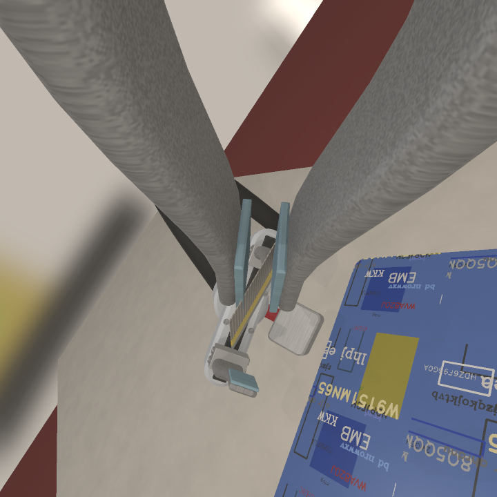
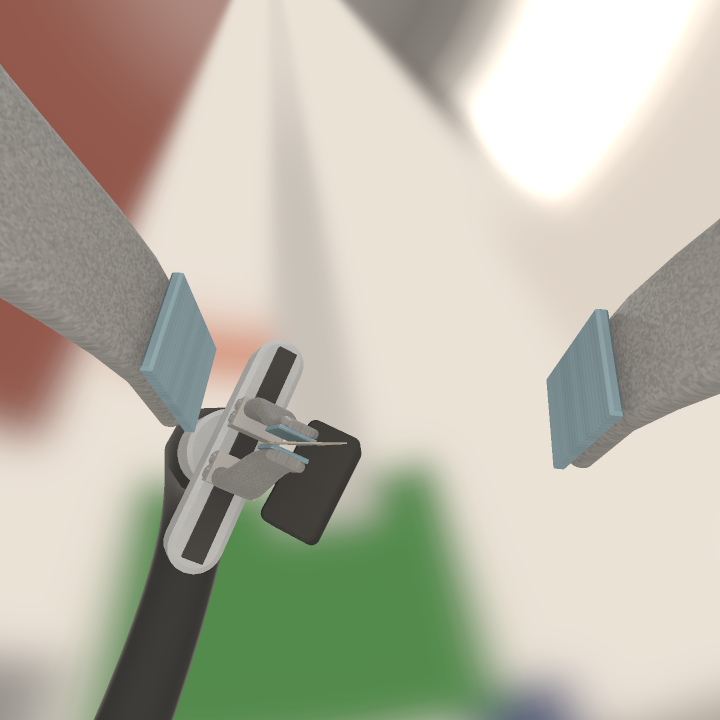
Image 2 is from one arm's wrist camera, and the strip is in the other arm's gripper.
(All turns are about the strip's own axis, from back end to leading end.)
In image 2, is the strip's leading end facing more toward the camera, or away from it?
toward

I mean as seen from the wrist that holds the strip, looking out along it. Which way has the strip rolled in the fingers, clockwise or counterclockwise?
clockwise

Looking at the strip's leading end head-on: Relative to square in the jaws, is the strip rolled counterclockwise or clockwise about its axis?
counterclockwise

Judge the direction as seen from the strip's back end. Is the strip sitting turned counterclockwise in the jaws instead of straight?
no

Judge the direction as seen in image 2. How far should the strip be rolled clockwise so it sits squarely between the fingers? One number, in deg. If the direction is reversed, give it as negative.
22.7
